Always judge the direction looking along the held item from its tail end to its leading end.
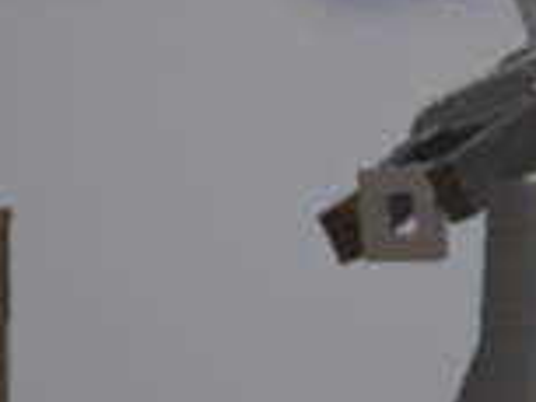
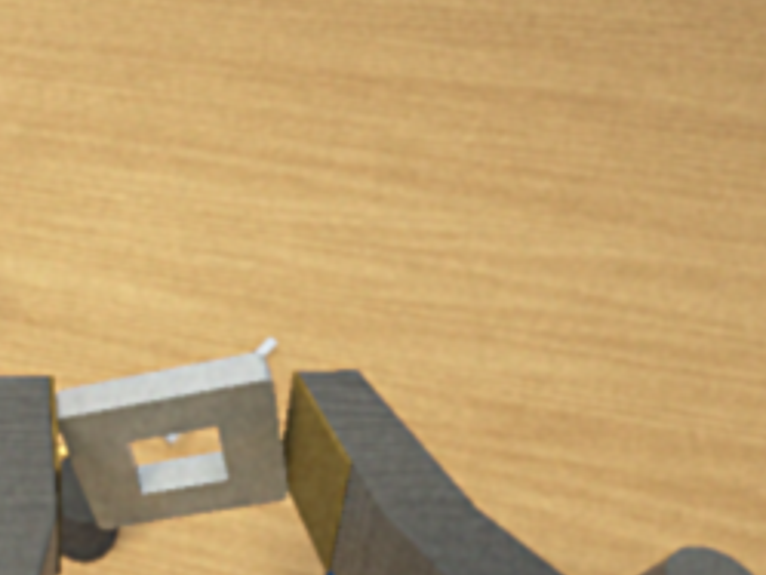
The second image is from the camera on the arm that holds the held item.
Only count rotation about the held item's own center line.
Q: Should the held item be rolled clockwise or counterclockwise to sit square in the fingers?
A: clockwise

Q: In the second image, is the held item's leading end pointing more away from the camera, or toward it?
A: away

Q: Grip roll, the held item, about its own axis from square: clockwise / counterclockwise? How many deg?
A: counterclockwise, 15 degrees

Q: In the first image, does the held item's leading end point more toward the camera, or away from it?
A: toward
